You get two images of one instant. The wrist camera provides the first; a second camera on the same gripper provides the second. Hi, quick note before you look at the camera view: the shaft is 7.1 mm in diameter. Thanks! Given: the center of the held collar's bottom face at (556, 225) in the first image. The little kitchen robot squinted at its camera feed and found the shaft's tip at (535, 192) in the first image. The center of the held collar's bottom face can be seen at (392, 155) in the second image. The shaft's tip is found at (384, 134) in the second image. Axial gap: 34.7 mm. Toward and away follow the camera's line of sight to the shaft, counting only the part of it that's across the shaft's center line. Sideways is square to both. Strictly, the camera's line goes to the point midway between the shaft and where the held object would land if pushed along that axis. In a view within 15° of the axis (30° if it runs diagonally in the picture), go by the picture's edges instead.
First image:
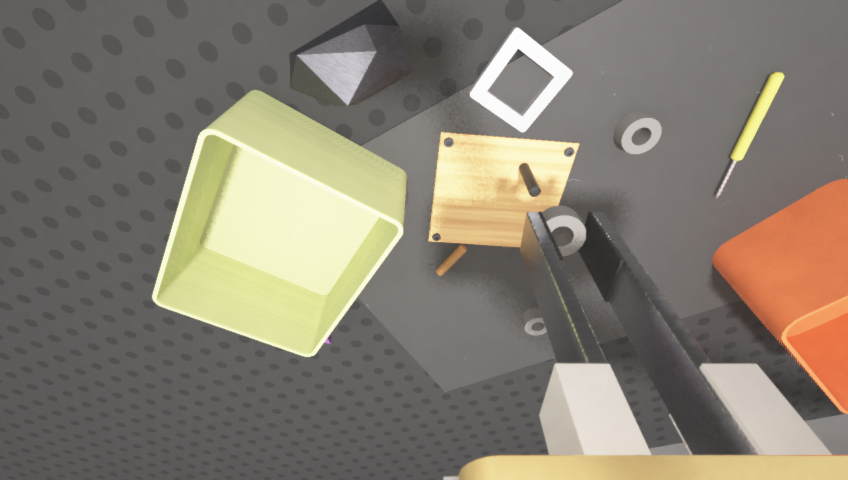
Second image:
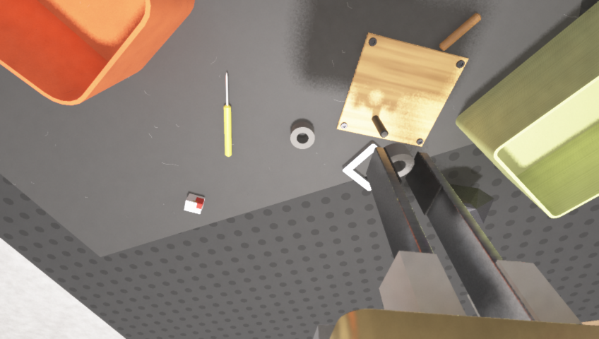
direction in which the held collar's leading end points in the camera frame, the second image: [-0.08, -0.68, 0.73]
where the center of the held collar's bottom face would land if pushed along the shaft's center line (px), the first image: (541, 192)
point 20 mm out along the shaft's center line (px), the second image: (391, 146)
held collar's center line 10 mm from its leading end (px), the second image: (396, 164)
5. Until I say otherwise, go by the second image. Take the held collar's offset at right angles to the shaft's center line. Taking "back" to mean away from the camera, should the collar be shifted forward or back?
back
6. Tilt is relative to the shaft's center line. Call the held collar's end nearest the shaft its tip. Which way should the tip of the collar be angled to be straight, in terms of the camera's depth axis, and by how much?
Away from the camera, 10°
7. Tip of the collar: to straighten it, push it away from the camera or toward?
Away
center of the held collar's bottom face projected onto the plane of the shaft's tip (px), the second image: (380, 134)
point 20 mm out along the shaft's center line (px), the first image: (543, 210)
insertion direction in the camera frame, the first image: [0.00, -0.60, 0.80]
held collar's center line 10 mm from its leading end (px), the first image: (560, 234)
